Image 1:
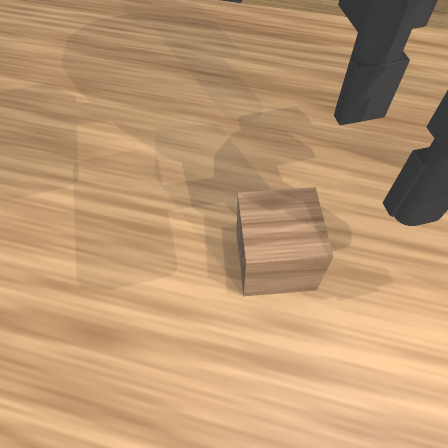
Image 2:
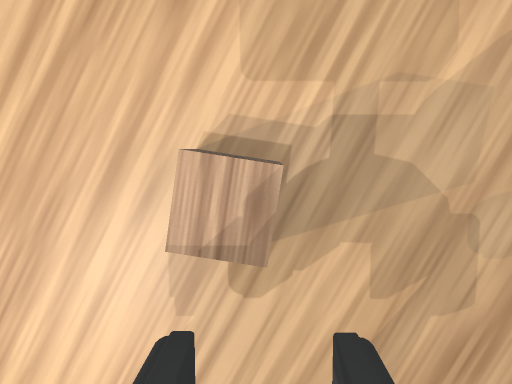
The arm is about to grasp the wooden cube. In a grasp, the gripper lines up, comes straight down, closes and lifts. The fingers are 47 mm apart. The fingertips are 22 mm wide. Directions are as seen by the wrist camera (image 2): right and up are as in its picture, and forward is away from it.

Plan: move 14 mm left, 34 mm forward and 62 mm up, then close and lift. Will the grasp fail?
No

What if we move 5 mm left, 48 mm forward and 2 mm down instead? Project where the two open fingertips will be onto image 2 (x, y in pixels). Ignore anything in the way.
(199, 325) and (301, 325)

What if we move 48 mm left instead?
(55, 365) and (191, 366)

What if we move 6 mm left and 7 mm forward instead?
(180, 357) and (310, 358)

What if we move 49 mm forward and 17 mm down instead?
(210, 358) and (312, 359)

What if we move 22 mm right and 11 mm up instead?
(260, 331) and (397, 332)
